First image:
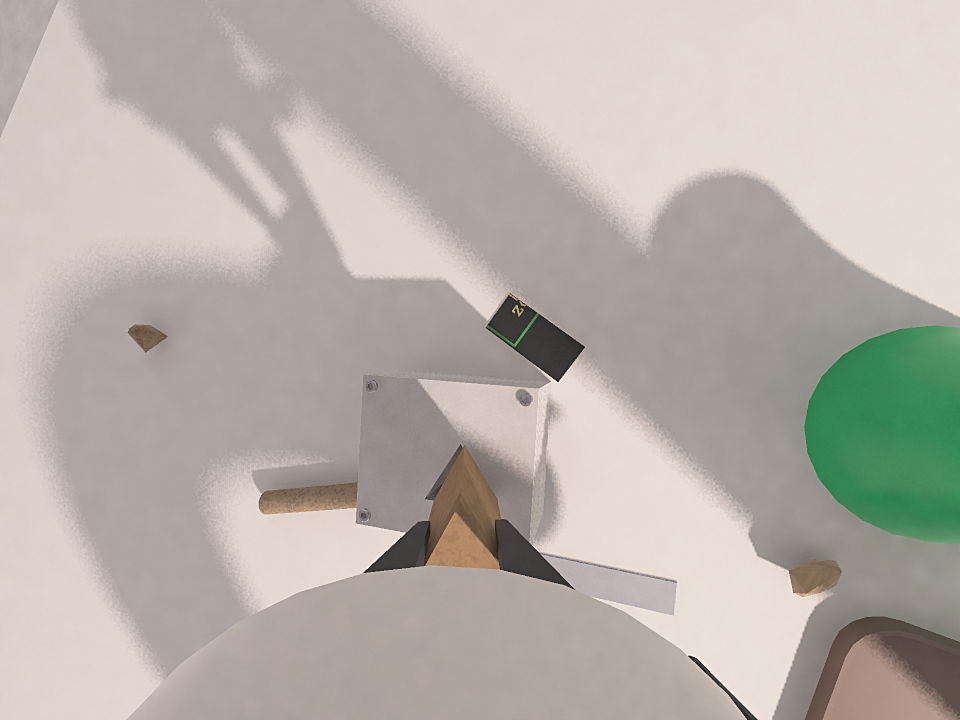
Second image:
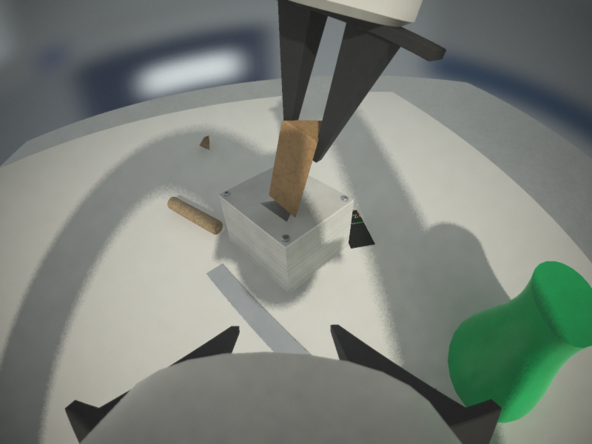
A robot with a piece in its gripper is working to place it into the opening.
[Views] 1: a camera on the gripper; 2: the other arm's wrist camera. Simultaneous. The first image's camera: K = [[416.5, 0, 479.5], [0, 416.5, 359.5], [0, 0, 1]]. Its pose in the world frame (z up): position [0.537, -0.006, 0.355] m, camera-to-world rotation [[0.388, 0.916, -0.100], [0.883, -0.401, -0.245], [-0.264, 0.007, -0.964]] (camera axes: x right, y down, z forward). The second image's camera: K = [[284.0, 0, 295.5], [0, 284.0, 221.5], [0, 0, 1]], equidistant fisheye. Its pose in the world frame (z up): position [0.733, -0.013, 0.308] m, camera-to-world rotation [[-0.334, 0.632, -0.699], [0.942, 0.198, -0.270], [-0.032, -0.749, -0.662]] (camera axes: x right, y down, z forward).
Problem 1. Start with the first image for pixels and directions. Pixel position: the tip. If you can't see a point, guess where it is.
(465, 480)
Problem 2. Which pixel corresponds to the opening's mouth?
(458, 484)
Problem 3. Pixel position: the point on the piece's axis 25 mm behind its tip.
(464, 498)
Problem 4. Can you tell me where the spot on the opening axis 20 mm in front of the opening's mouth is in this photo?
(443, 497)
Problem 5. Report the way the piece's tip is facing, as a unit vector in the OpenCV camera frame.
[-0.02, 0.00, 1.00]
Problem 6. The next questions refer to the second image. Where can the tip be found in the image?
(289, 202)
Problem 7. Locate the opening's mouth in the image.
(281, 206)
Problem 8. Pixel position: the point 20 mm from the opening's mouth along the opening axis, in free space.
(280, 186)
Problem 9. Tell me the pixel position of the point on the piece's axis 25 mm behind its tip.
(294, 180)
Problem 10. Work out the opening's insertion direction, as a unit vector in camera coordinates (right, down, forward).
[0.03, 0.75, 0.66]
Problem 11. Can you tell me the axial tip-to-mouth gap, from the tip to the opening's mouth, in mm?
5
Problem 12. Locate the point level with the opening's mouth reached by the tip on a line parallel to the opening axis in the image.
(289, 207)
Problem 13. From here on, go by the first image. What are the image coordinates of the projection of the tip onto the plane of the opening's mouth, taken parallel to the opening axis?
(468, 477)
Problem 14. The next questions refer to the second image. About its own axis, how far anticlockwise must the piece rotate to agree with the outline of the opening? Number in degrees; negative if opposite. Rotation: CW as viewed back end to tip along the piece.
-4.5
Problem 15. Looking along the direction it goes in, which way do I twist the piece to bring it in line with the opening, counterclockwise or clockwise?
Twist it 4.5° clockwise.
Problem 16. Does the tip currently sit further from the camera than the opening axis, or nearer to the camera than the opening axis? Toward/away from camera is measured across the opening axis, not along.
Nearer
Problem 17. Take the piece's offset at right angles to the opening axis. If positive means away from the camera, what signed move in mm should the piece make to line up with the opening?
+1 mm
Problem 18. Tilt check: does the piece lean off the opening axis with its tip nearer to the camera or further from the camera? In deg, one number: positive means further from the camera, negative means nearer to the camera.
11.9
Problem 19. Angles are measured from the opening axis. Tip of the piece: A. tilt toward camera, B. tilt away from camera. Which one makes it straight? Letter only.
A
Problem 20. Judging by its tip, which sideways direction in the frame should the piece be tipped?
Right
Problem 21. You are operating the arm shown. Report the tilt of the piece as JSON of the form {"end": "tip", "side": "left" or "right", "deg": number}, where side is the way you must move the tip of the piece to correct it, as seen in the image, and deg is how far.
{"end": "tip", "side": "right", "deg": 11.4}
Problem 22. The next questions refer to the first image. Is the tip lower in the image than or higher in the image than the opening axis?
Higher
